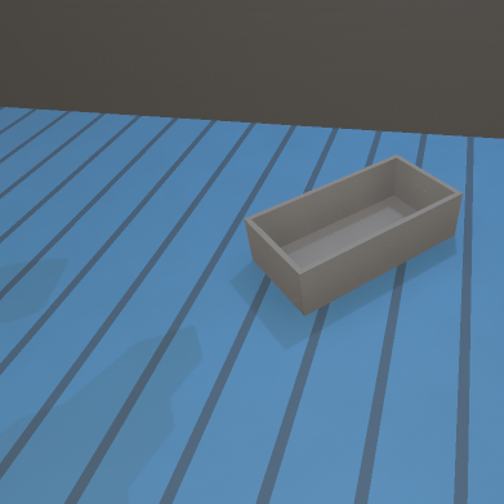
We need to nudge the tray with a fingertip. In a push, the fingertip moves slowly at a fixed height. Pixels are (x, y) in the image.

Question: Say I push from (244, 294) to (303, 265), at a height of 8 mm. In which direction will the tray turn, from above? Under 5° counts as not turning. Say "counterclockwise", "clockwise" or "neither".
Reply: neither

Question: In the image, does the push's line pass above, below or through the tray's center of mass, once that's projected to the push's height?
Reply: Through it

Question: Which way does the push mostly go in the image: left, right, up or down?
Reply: right
